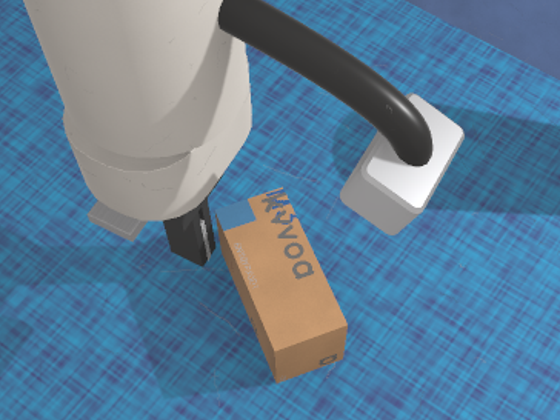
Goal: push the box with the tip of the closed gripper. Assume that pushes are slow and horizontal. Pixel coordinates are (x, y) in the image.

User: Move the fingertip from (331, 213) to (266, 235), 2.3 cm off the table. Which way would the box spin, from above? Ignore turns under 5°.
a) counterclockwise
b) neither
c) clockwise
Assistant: a
